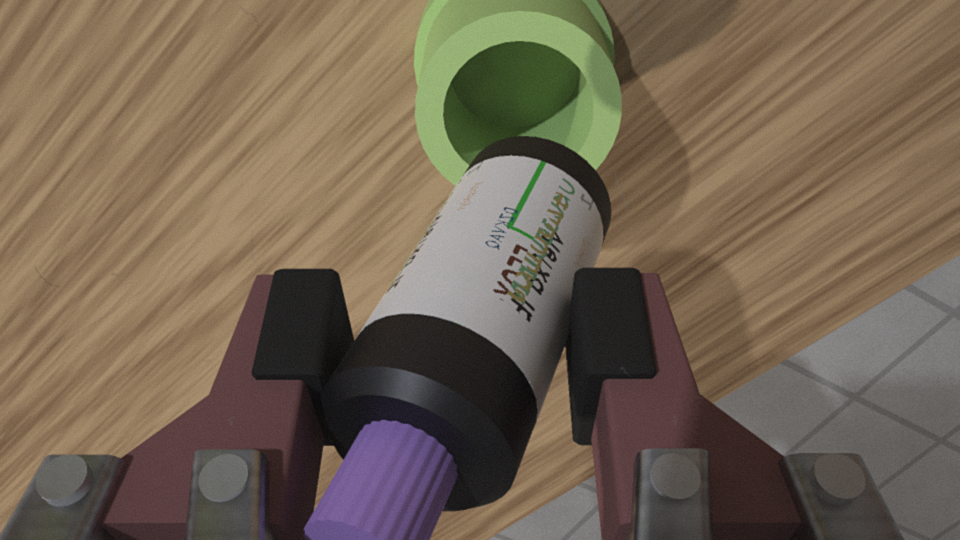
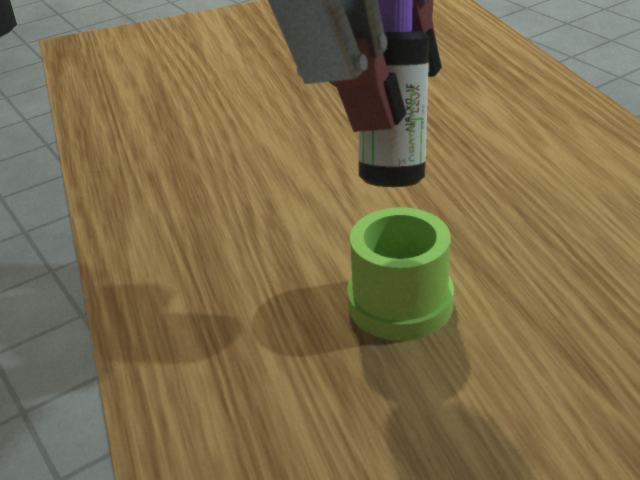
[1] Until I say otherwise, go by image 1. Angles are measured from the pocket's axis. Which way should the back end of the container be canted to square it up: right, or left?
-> It should be canted right.

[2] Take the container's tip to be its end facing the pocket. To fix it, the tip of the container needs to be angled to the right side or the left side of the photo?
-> It needs to be angled to the left side.

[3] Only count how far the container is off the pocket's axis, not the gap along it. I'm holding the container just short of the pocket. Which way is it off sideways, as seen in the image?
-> Right.

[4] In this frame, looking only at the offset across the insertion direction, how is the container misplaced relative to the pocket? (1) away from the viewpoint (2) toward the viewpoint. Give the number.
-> 1

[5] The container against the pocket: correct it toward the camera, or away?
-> toward the camera

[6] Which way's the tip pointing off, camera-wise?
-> Toward the camera.
